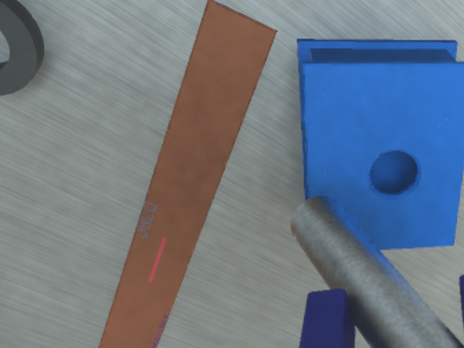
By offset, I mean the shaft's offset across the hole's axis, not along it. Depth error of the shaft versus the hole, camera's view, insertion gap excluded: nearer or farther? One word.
nearer

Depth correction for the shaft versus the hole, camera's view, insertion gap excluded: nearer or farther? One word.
farther

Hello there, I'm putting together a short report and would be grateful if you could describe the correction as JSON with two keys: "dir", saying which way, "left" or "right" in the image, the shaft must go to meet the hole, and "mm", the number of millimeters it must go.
{"dir": "right", "mm": 25.4}

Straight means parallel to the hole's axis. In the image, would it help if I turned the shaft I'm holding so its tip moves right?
Yes
